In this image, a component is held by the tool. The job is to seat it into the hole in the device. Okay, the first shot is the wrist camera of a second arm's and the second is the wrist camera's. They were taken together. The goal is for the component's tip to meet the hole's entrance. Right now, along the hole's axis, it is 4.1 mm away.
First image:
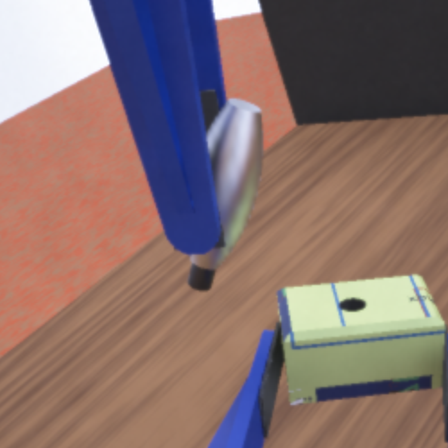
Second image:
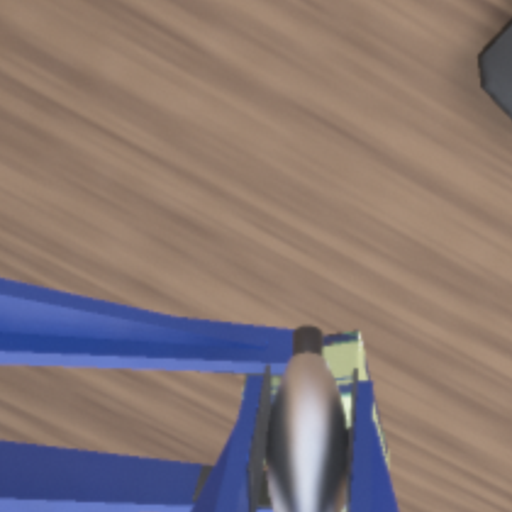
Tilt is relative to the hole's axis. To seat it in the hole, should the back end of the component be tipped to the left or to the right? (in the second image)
left

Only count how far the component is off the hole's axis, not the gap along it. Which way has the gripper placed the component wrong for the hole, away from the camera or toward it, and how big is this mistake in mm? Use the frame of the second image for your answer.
Toward the camera, 30.0 mm.

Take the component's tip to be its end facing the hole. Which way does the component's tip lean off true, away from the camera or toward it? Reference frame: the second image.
Toward

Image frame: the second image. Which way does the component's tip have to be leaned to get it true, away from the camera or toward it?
Away

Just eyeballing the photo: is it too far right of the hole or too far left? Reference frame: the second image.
It's too far left.

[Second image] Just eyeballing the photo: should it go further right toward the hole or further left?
It should go further right.

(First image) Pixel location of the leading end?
[199, 285]

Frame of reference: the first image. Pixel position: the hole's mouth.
[352, 304]

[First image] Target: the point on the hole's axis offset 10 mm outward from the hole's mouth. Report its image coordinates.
[350, 258]

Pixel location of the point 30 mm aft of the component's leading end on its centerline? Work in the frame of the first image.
[236, 137]

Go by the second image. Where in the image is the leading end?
[307, 333]

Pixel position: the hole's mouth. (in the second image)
[311, 457]

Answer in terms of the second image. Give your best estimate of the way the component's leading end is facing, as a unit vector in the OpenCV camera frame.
[-0.02, -0.91, 0.41]

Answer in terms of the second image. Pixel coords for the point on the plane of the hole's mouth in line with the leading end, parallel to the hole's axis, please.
[309, 317]

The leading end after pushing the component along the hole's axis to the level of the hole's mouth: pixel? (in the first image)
[202, 303]

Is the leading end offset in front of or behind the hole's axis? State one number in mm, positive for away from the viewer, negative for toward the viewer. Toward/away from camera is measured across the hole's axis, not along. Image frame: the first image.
6.3

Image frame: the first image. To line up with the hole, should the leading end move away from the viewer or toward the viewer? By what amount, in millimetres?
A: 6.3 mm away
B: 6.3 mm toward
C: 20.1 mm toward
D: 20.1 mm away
B
